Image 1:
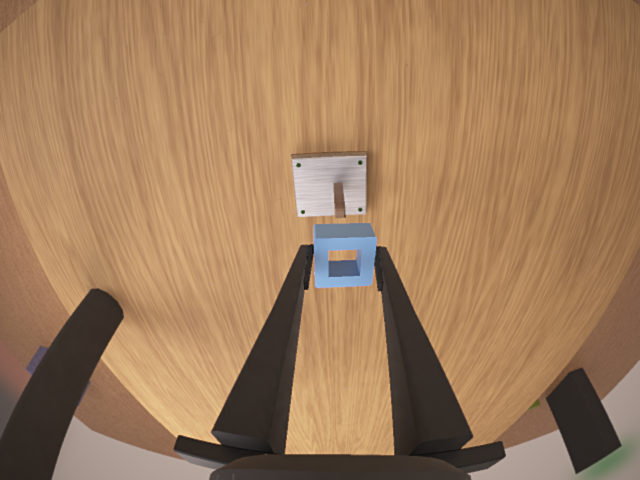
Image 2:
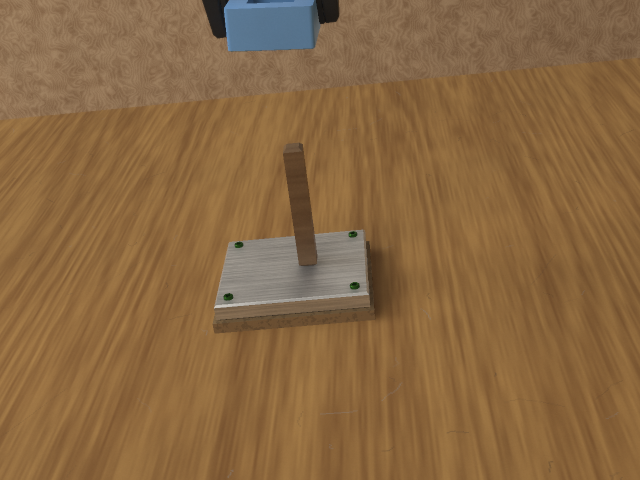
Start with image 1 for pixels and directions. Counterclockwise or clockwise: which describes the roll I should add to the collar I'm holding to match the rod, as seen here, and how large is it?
Counterclockwise, 2.8°.
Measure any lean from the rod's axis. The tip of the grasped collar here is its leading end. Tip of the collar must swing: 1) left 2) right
2
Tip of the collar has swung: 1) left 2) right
1
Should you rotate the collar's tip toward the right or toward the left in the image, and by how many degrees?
Toward the right, 3.4°
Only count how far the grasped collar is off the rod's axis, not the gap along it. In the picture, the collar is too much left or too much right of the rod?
Too much left
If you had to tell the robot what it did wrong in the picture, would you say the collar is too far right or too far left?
I'd say it's too far left.
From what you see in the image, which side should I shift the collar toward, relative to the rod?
The right
